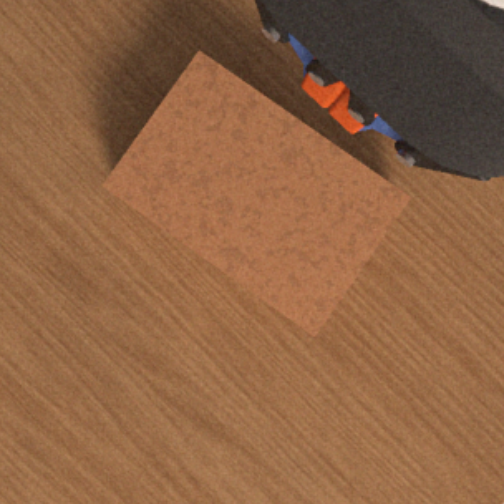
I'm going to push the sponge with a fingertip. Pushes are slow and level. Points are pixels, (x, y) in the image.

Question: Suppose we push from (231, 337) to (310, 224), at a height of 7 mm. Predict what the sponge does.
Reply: It slides, and turns counterclockwise by about 25° (seen from above).
